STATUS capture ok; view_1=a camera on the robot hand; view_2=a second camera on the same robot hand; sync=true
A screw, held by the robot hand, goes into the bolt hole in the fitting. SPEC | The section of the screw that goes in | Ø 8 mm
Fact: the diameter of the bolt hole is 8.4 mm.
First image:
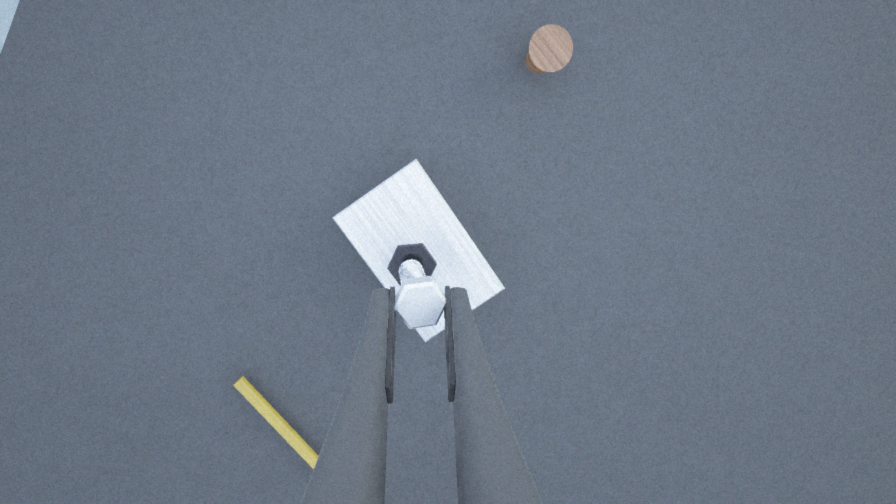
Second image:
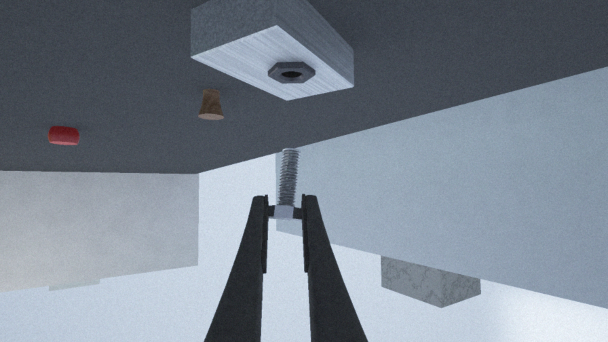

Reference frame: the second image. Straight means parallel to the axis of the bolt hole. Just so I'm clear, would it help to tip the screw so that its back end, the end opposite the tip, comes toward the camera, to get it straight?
No
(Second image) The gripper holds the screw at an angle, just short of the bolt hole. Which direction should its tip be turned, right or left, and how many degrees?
Left, 6.5 degrees
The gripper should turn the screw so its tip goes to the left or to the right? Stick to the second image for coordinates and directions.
So the tip goes to the left.
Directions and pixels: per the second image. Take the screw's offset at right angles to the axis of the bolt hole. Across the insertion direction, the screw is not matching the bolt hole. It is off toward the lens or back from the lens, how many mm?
Back from the lens, 5.1 mm.
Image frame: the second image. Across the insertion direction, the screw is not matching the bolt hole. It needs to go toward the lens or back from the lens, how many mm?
Toward the lens, 5.1 mm.
